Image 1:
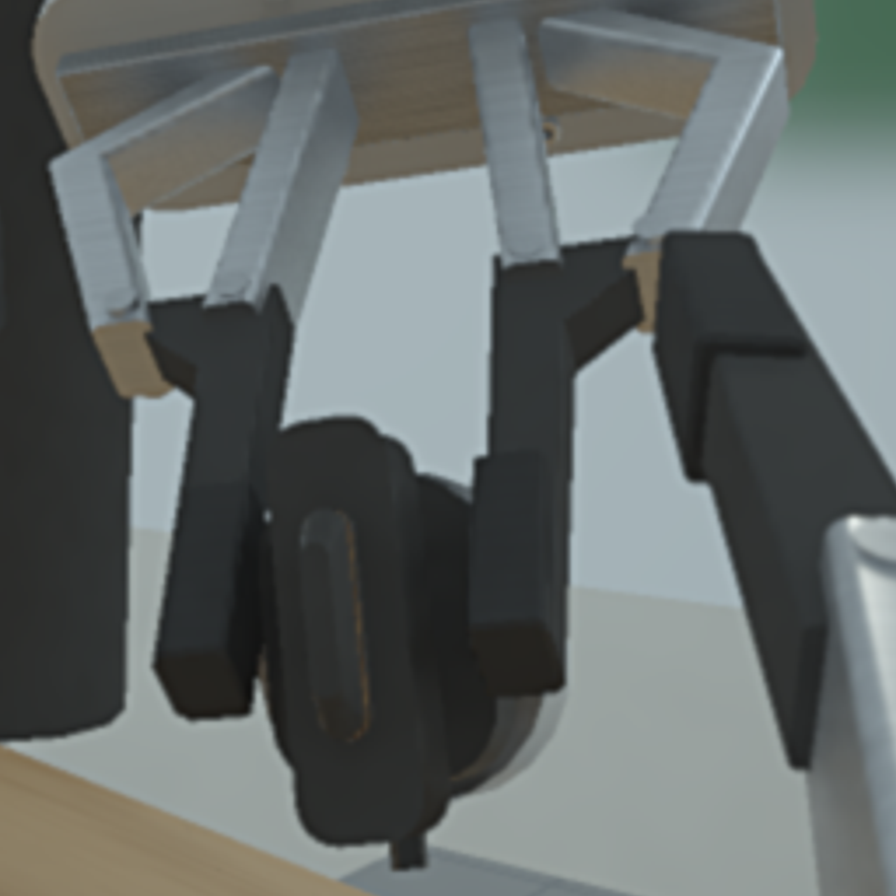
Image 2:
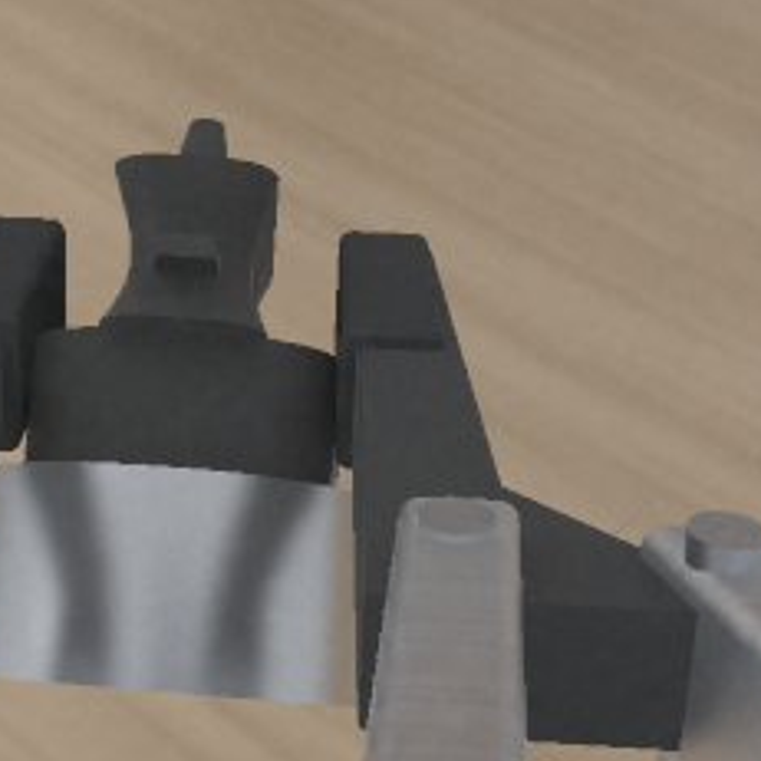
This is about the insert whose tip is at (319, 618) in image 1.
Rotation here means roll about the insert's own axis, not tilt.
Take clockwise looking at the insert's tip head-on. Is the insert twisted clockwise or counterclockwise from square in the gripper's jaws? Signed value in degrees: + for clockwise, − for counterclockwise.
-2
